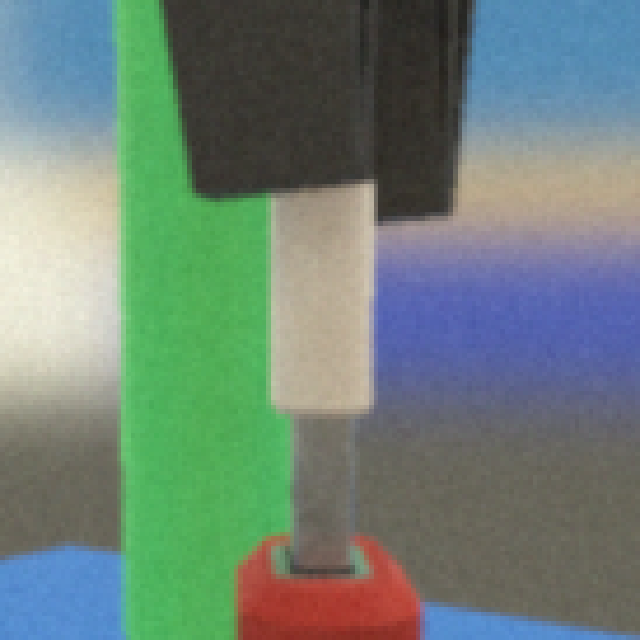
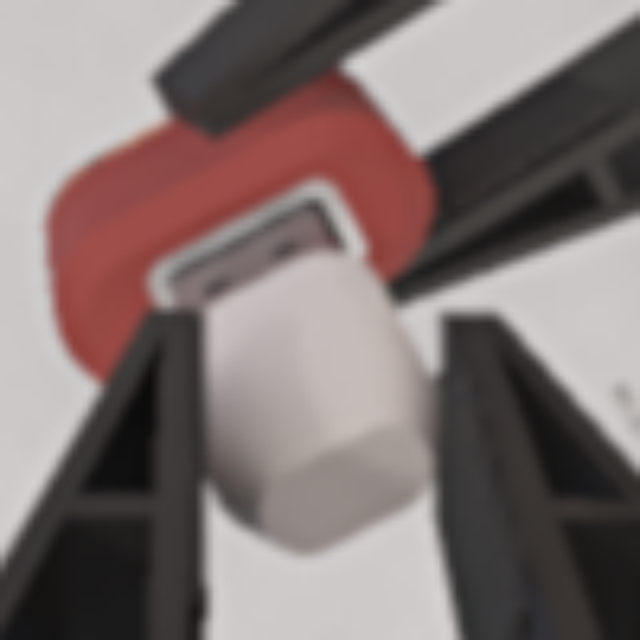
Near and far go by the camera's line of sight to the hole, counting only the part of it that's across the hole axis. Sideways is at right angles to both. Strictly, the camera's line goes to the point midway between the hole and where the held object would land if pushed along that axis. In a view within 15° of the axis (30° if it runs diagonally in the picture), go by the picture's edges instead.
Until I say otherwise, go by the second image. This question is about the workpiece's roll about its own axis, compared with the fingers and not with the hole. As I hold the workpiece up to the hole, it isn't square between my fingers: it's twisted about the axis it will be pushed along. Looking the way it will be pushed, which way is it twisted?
Counterclockwise
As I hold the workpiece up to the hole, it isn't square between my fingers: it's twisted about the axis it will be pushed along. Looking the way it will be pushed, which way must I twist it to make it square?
Clockwise
